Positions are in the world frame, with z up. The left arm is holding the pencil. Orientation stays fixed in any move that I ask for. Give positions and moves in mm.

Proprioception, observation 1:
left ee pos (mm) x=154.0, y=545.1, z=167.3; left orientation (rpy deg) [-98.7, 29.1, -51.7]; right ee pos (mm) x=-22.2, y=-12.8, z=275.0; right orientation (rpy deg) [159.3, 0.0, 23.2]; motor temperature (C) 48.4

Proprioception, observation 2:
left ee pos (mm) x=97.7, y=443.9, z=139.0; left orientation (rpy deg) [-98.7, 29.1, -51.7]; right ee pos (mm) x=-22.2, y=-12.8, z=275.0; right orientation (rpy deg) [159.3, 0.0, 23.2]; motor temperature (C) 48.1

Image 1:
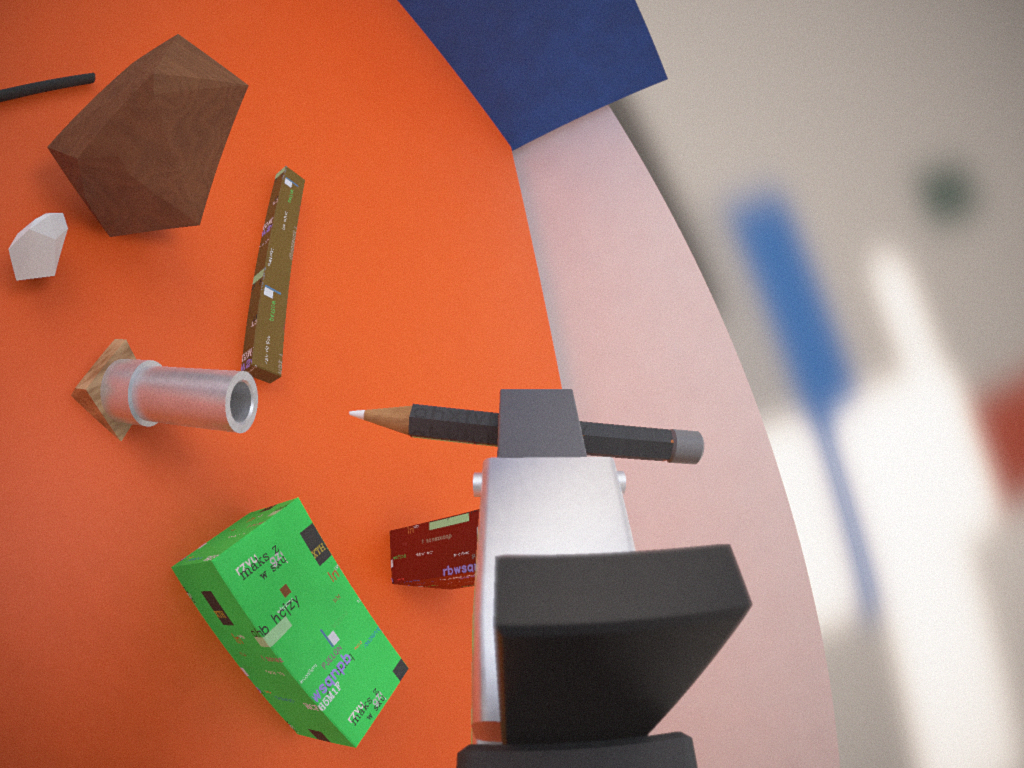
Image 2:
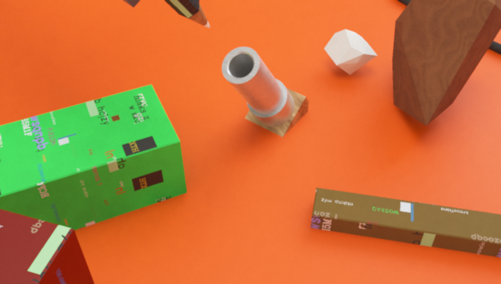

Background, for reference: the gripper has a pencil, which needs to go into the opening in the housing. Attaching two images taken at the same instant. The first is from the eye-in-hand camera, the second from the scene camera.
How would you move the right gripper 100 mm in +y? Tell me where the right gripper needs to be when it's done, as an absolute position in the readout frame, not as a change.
x=-22.2, y=87.2, z=275.0
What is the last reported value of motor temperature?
48.1 C
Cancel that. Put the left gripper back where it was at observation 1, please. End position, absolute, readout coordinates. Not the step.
x=154.0, y=545.1, z=167.3
